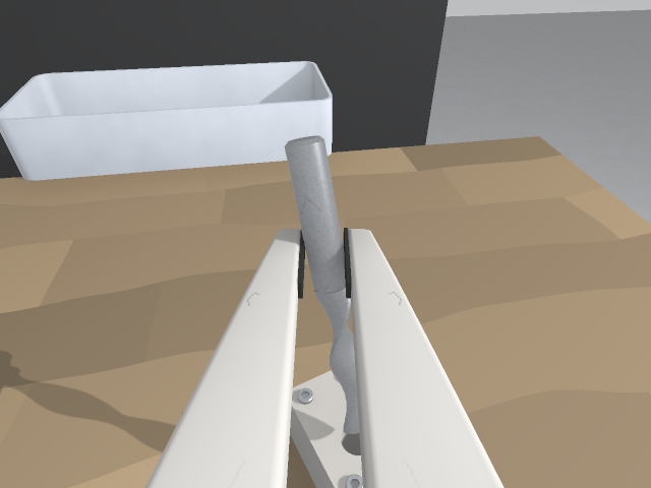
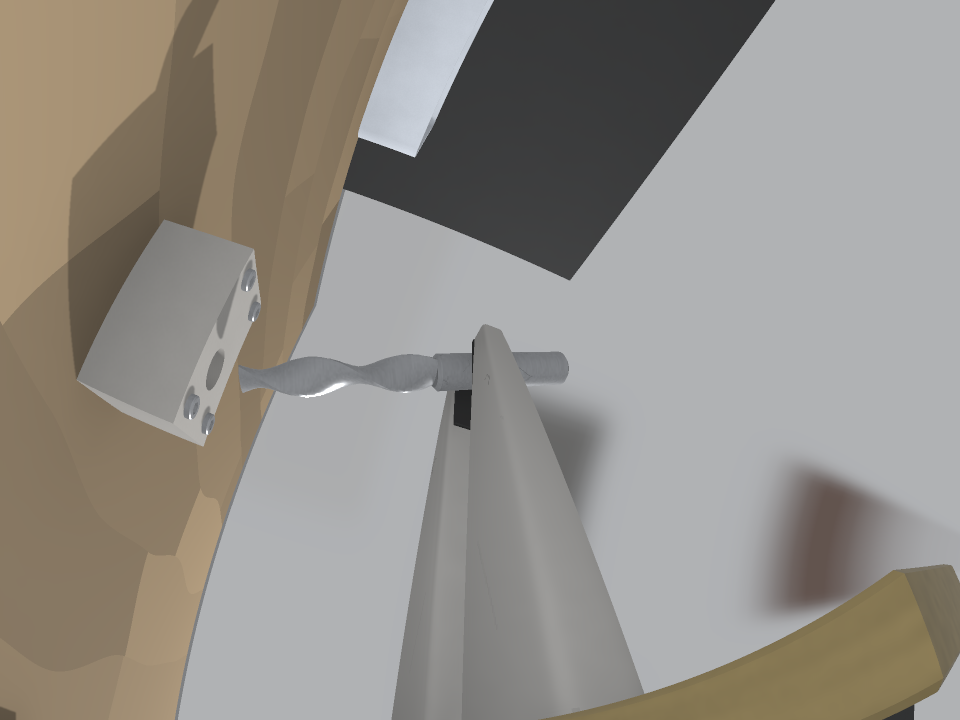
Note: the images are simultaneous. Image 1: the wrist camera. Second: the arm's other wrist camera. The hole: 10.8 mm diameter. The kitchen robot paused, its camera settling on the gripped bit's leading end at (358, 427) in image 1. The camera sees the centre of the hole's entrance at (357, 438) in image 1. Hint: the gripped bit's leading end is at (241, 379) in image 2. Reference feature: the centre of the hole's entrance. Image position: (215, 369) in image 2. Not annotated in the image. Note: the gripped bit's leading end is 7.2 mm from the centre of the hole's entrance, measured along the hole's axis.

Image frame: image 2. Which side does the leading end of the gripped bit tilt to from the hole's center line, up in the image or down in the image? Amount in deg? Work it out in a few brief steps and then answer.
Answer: Leading end at (241, 379)
50 mm back along its center line: (437, 372)
If it were straight, that would be at (433, 443)
The difference has a component of 69.9 px up in the image
At about 3.92 px/mm, that's 69.9 / 3.92 = 17.8 mm
Its tail end leans asin(17.8 / 50) = 21° that way, so its leading end points down in the image
Answer: 21° down
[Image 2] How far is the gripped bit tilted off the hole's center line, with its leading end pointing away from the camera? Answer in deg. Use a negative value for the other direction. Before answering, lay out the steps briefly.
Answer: If it were straight, the gripped bit would be seen about 76° from end-on
It's seen about 82° from end-on
Its tail end leans 82 - 76 = 6° farther from the camera, so its leading end points closer to the camera
Answer: -6
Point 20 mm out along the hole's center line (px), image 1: (360, 404)
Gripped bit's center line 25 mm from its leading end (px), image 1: (345, 360)
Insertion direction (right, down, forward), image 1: [-0.01, 0.77, 0.63]
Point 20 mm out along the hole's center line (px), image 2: (289, 396)
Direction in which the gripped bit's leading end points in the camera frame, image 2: [-0.91, 0.03, -0.41]
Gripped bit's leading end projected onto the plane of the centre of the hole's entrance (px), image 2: (215, 369)
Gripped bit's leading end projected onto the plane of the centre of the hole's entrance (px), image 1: (357, 439)
